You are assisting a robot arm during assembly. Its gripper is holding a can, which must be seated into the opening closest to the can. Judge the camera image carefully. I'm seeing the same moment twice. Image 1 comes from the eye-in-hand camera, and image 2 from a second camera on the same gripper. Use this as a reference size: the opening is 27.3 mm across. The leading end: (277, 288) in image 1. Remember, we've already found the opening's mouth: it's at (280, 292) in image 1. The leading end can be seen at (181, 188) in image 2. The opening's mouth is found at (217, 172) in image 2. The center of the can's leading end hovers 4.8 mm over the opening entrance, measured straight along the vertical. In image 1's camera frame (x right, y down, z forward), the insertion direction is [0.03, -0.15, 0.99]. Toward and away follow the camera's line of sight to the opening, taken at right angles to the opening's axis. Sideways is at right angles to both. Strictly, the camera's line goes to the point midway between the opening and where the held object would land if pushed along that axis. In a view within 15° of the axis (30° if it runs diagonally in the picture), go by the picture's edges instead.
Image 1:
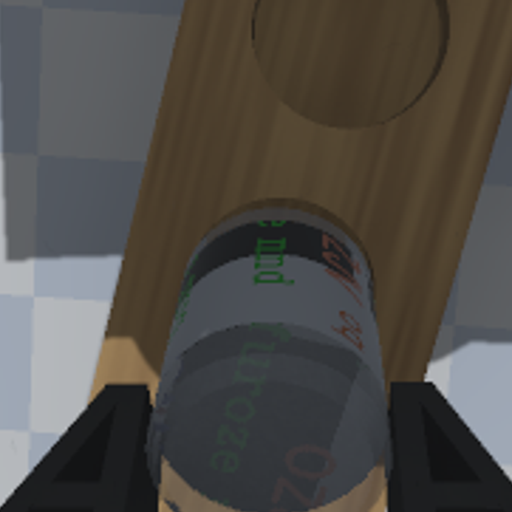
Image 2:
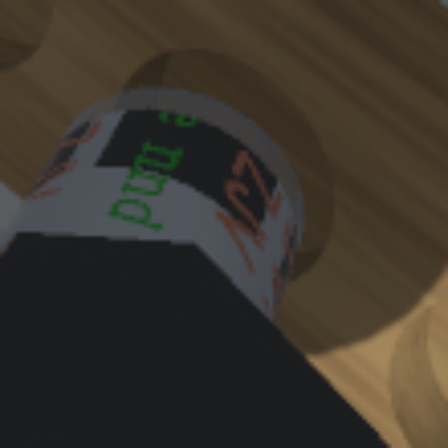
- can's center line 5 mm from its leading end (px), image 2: (168, 216)
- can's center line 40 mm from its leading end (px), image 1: (268, 467)
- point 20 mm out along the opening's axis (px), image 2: (101, 259)
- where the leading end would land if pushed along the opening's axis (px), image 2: (207, 169)
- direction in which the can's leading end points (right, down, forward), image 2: [0.32, -0.54, 0.78]
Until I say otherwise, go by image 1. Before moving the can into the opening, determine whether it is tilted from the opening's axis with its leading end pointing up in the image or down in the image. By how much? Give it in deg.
up, 20 degrees
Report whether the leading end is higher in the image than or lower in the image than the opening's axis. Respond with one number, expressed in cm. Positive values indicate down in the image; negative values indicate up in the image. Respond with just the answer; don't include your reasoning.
-0.13
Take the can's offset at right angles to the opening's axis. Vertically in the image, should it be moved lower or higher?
Lower
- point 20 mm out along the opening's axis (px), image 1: (279, 315)
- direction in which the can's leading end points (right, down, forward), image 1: [0.04, -0.48, 0.88]
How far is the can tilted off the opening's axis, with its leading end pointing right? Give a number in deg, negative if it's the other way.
1
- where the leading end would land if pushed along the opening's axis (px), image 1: (277, 283)
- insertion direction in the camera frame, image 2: [0.62, -0.41, 0.67]
